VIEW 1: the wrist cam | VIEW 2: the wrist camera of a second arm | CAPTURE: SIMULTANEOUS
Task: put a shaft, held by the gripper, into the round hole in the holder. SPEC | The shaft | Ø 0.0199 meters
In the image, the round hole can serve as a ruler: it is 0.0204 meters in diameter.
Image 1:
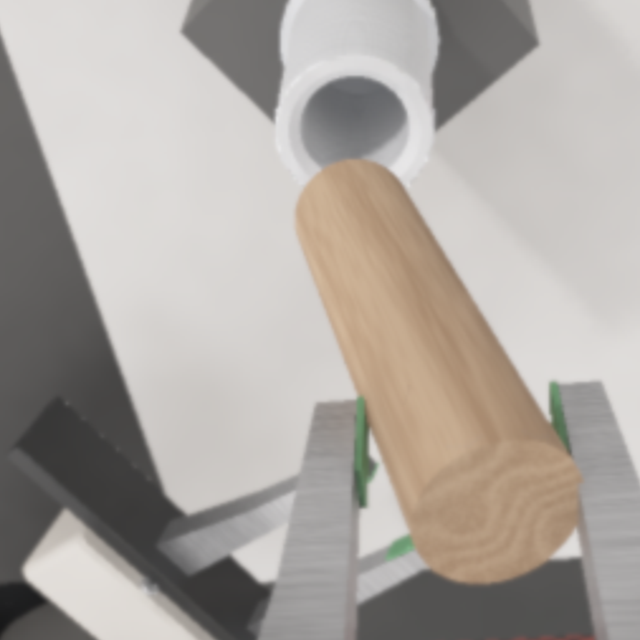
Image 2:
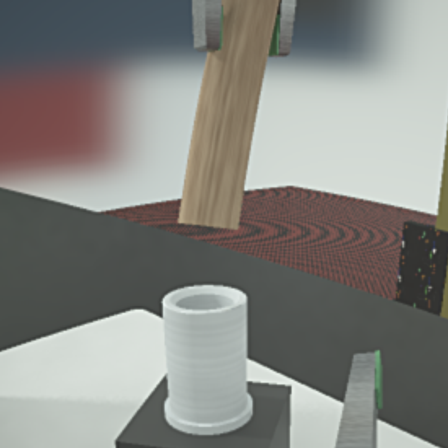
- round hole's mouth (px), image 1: x=354, y=134
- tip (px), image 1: x=352, y=216
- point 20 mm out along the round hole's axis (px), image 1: x=351, y=187
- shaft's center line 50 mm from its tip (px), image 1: x=425, y=364
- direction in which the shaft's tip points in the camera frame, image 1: [-0.18, -0.58, 0.80]
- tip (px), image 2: x=208, y=226
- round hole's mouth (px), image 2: x=204, y=298
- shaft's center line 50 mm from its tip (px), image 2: x=232, y=79
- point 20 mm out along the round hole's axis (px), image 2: x=204, y=241
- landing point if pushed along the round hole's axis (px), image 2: x=208, y=299
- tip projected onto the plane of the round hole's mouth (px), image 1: x=355, y=145
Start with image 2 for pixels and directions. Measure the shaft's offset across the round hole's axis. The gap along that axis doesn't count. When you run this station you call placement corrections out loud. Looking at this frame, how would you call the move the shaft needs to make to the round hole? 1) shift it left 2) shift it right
1
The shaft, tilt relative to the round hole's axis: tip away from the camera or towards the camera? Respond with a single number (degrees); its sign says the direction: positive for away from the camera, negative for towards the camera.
-12
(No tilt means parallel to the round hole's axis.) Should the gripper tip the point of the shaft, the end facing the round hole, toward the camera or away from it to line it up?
Away from it
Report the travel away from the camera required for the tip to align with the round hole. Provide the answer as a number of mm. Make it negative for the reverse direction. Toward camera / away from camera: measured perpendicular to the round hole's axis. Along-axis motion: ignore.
1.9
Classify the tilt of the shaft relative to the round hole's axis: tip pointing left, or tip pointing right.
left
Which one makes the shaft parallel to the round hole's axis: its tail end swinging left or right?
left
